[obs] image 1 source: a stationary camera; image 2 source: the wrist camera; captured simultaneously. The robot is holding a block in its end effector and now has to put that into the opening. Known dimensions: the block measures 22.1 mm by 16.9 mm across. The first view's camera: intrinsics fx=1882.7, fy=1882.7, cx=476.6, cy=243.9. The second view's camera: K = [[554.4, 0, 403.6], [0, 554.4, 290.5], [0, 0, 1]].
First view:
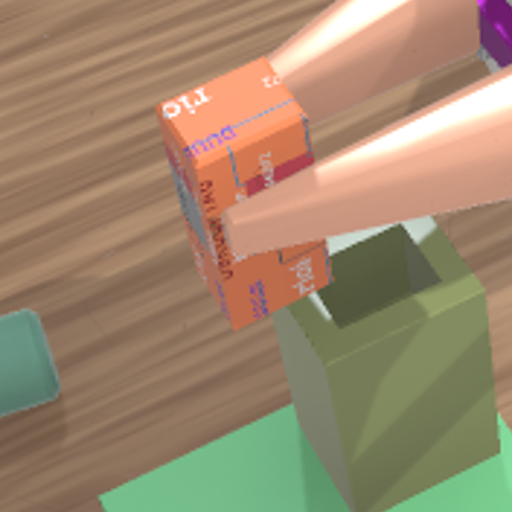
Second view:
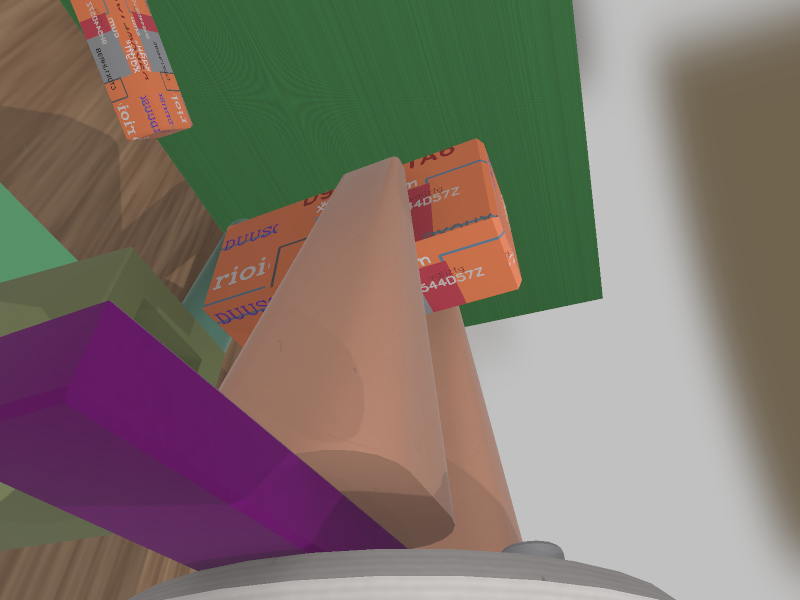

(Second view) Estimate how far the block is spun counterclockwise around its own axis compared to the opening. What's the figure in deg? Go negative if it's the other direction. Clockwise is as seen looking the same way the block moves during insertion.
+2
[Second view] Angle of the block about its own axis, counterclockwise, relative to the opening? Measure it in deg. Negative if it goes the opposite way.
+2
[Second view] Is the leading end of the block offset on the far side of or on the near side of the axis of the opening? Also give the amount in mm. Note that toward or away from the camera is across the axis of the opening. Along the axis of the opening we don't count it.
Far side, 18 mm
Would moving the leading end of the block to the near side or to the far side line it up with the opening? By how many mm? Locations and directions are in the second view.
Near side, 18 mm
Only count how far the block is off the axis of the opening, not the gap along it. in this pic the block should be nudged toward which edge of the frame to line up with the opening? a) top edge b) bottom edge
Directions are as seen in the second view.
b
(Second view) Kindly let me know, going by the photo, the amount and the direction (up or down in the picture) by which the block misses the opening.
Up, 12 mm
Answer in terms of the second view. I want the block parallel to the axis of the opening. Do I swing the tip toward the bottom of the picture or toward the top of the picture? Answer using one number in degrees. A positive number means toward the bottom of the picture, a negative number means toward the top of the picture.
-3
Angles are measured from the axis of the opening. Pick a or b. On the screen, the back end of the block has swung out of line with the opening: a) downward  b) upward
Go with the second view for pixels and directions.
b
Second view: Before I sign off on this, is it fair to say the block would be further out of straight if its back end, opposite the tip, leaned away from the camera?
No
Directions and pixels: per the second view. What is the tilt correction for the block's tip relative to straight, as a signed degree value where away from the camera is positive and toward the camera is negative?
-3°
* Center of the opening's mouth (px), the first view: (371, 275)
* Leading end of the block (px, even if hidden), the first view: (265, 279)
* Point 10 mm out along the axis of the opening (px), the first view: (365, 244)
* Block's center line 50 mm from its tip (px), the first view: (233, 123)
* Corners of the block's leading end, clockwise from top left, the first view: (204, 275), (292, 232), (327, 283), (237, 328)
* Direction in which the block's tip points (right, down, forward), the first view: [0.03, 0.58, 0.82]
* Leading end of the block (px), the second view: (238, 294)
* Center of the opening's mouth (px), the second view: (154, 382)
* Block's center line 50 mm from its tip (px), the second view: (478, 218)
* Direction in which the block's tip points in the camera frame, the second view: [-0.92, 0.27, 0.27]
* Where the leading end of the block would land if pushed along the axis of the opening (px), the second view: (196, 304)
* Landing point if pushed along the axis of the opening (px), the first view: (272, 307)
